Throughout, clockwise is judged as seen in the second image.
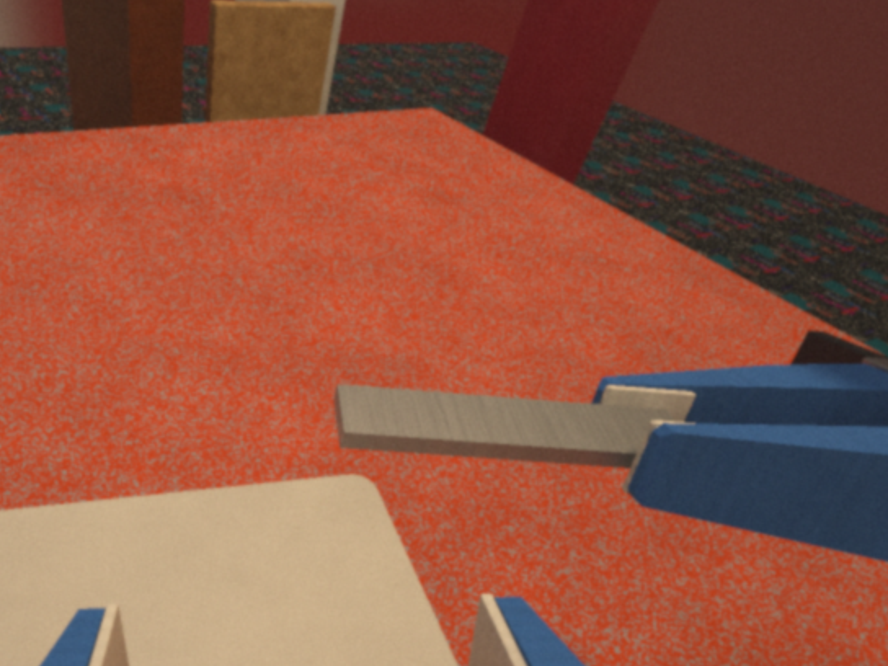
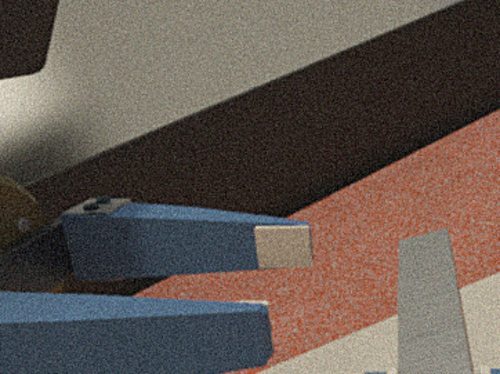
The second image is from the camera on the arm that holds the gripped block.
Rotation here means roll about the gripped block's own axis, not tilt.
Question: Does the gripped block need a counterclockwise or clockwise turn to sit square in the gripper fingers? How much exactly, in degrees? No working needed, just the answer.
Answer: clockwise, 16 degrees

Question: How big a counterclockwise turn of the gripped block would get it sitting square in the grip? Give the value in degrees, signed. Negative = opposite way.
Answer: -16
